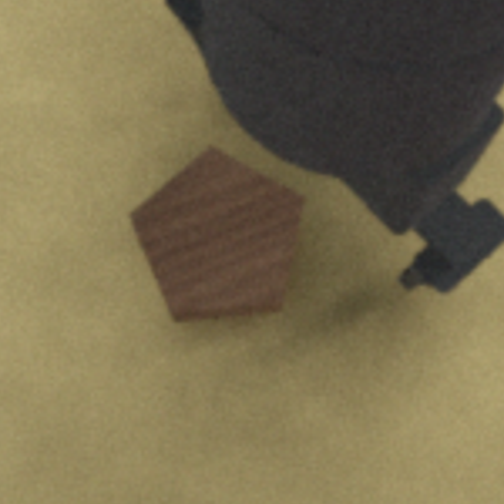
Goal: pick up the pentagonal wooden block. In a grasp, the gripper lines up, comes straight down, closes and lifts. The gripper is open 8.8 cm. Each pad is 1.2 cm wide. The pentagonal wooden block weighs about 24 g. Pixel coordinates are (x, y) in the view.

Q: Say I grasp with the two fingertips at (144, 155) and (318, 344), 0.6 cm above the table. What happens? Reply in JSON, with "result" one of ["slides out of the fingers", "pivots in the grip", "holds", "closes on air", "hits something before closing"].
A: {"result": "holds"}
